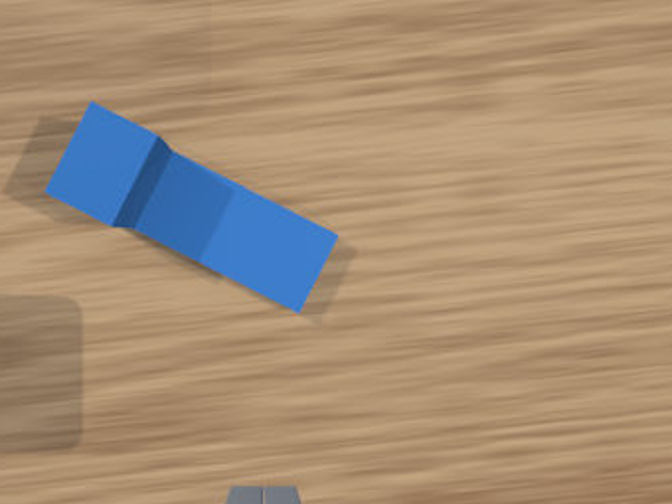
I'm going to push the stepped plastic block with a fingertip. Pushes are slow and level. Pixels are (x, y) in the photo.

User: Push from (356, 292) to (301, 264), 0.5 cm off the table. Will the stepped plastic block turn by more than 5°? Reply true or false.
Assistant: false

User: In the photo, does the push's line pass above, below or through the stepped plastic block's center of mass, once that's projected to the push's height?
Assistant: Through it

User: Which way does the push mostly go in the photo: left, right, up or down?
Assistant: left
